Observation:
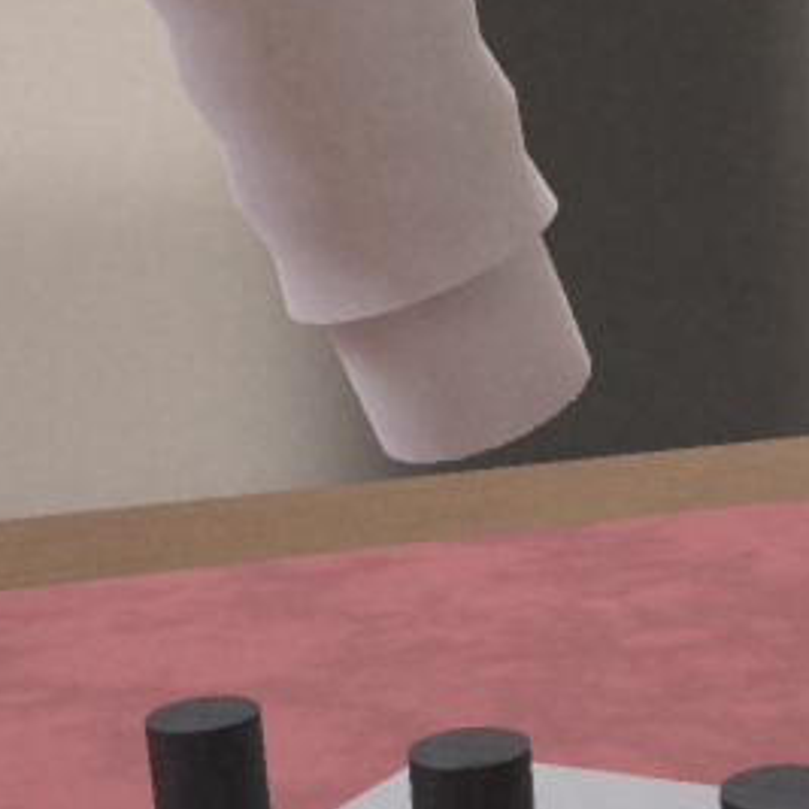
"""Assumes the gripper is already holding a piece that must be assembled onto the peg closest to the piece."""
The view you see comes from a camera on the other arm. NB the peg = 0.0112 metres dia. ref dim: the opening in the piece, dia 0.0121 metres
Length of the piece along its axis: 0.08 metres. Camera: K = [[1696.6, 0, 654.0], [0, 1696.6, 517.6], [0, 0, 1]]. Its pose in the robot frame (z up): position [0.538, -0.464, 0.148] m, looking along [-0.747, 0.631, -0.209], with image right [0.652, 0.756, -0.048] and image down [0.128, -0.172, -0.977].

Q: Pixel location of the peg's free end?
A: (469, 747)
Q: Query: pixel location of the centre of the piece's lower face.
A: (487, 405)
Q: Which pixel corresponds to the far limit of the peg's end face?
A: (468, 727)
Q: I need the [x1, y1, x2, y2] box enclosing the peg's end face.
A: [407, 726, 529, 769]
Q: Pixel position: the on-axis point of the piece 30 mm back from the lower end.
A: (346, 79)
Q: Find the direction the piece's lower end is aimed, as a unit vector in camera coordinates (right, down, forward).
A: [0.33, 0.83, 0.45]
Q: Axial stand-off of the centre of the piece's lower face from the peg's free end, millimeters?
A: 31.1 mm
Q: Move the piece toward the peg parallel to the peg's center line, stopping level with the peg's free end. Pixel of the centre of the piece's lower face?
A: (511, 743)
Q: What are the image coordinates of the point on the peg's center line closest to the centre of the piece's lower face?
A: (443, 408)
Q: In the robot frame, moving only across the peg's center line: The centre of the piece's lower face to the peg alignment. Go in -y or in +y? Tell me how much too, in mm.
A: -y, 3.2 mm
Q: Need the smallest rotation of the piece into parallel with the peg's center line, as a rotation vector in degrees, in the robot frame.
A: [-23, -1, 0]
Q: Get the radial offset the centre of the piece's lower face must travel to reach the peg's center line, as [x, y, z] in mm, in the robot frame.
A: [-2.1, -3.2, 0.0]
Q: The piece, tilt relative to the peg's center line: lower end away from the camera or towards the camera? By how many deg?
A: Away, 14.2°
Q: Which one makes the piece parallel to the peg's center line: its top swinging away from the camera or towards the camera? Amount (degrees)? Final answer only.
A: Away, 14.2°
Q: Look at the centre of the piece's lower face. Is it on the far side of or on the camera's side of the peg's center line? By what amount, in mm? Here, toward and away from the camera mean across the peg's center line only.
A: Far side, 0.1 mm
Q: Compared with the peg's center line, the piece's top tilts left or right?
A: Left
